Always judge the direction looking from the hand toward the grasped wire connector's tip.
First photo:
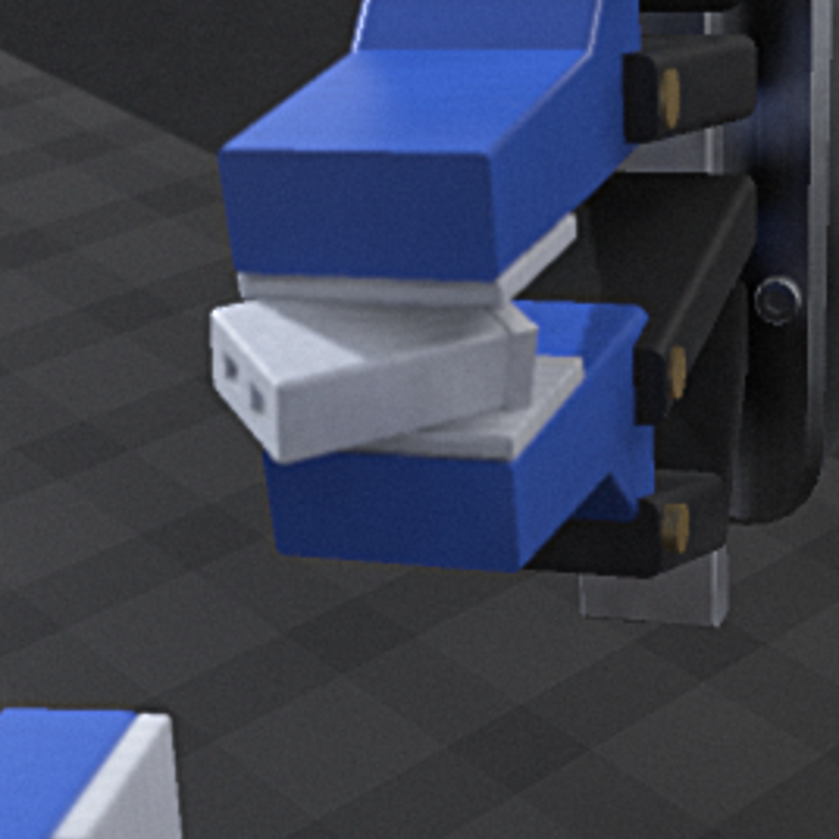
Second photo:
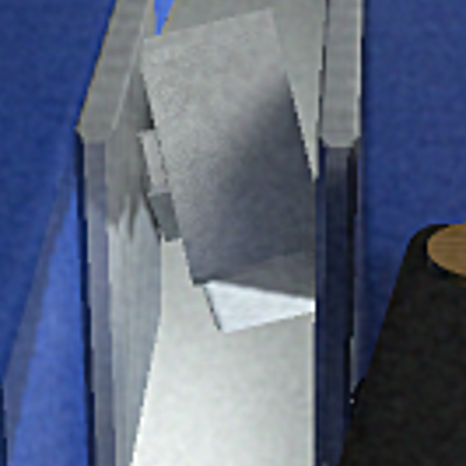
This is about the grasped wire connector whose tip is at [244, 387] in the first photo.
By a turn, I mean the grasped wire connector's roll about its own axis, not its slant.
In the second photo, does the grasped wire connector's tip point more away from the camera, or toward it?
away
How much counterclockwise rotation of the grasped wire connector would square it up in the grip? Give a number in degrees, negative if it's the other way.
-15.5
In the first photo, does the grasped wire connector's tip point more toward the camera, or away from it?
toward
